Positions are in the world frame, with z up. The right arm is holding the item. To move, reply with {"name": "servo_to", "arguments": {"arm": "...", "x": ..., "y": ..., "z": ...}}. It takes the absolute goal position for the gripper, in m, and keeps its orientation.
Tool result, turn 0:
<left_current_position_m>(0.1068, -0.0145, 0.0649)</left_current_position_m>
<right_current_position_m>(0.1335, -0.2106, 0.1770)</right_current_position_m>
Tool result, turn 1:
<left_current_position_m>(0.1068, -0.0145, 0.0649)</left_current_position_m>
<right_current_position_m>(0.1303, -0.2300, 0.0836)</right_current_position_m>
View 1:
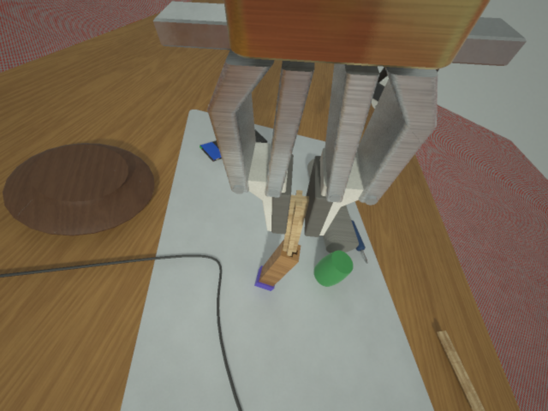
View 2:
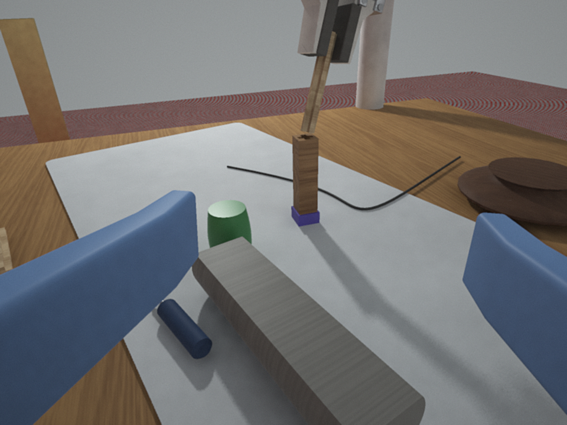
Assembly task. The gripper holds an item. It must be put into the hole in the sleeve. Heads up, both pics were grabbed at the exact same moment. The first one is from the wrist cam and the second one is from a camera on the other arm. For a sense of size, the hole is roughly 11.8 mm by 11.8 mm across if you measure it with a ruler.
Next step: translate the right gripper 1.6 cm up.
{"name": "servo_to", "arguments": {"arm": "right", "x": 0.1303, "y": -0.2300, "z": 0.0996}}

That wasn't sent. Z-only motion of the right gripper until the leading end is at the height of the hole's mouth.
{"name": "servo_to", "arguments": {"arm": "right", "x": 0.1303, "y": -0.2300, "z": 0.0805}}
